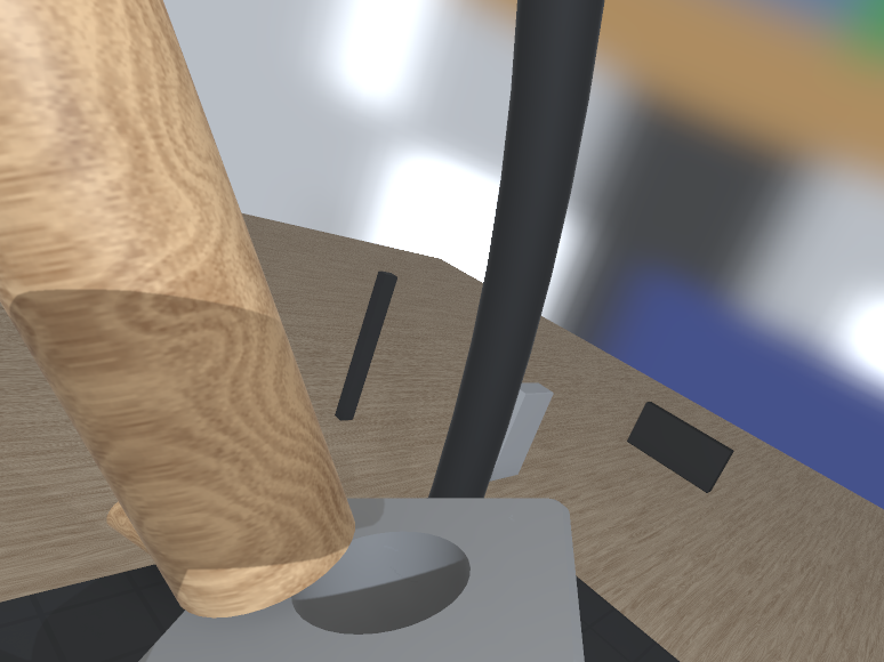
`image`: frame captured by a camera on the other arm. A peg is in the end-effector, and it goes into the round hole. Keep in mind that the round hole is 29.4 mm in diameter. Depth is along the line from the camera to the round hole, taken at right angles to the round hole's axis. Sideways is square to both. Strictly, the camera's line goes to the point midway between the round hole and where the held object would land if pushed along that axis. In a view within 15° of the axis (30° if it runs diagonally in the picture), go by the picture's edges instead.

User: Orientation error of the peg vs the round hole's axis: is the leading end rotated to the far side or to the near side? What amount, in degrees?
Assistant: far side, 5°

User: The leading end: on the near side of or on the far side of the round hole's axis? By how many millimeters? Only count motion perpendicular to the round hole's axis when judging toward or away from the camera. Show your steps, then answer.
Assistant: Leading end at [269, 550], round hole at [384, 575]
Gap along the axis ≈ 4.1 mm
Pushed straight in, it lands at [272, 571]
Its miss has a component of 27.7 px to the far side
Scale that way ≈ 3.16 px/mm
Offset = 27.7 / 3.16 = 8.8 mm
Answer: far side, 8.8 mm

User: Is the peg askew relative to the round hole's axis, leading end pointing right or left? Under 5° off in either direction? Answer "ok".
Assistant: right
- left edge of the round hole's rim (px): [291, 596]
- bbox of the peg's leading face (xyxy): [176, 499, 354, 617]
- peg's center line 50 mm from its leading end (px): [131, 257]
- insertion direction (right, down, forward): [0.00, 0.95, 0.32]
